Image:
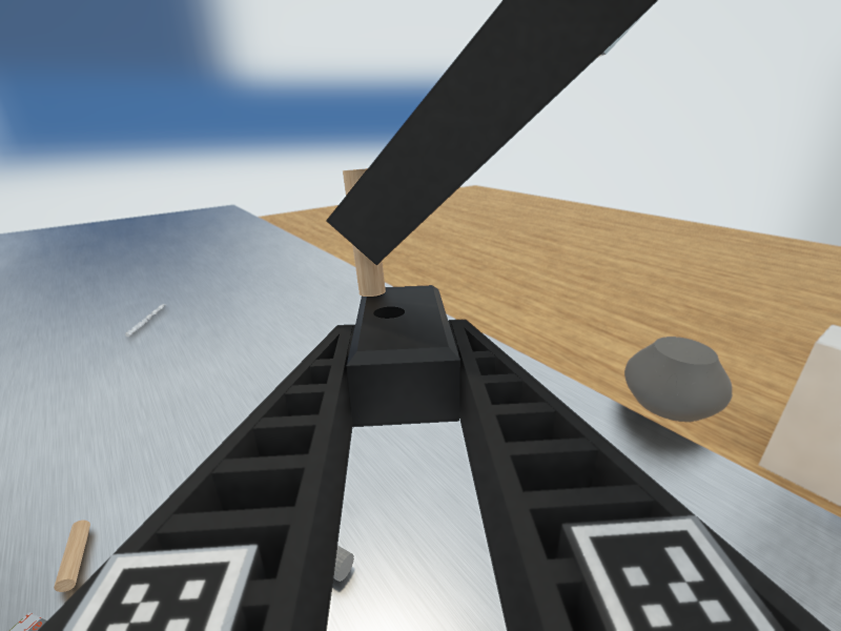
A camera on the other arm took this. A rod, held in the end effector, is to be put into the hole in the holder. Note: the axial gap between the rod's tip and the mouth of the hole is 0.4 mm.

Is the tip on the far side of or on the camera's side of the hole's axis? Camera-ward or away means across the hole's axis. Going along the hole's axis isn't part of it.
Far side

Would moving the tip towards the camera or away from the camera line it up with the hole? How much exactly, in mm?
15.3 mm towards

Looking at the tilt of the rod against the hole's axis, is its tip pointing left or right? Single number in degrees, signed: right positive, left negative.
3

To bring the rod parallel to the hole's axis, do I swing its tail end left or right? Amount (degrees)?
3 degrees right

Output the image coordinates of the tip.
[372, 292]

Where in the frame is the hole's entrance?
[389, 312]

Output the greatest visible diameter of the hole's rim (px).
32

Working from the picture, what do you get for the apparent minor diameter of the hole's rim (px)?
12

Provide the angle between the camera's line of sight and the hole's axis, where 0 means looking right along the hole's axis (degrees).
68

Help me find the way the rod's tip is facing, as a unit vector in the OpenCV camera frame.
[0.08, 0.93, 0.35]

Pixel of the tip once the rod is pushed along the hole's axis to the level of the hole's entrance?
[372, 293]

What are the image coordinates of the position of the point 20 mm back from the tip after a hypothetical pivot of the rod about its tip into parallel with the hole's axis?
[367, 222]
